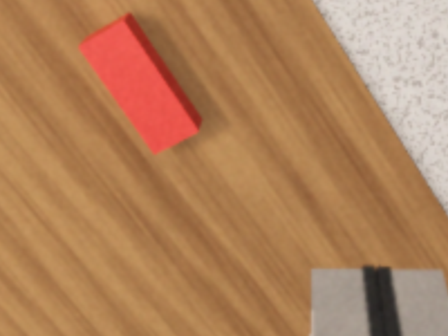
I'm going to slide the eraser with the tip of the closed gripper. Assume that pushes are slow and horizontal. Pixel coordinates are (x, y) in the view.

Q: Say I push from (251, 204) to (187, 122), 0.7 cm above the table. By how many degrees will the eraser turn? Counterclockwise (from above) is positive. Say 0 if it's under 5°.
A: 0
